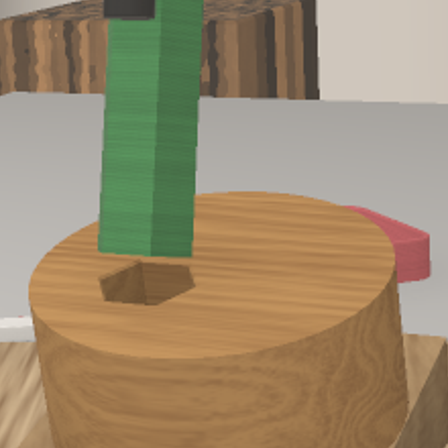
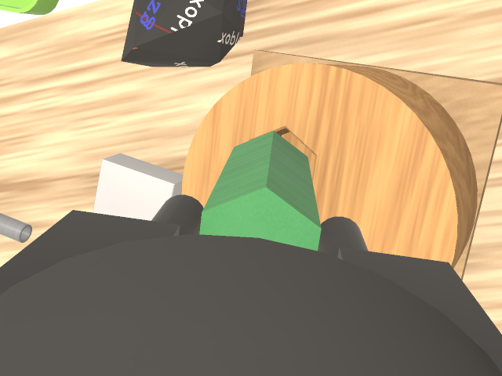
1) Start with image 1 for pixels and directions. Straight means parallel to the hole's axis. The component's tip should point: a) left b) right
b
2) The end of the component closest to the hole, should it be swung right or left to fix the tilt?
It should be swung right.
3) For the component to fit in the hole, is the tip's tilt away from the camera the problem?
No
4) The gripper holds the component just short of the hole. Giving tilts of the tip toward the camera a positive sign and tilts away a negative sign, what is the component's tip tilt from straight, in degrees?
+23°
